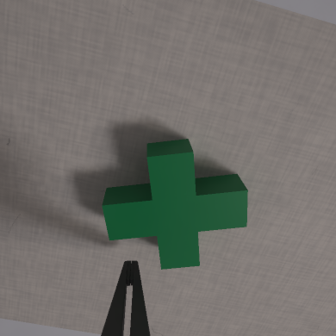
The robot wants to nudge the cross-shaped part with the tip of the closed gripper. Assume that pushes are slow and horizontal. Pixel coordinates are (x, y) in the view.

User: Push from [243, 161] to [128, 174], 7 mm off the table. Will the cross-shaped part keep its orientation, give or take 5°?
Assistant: No
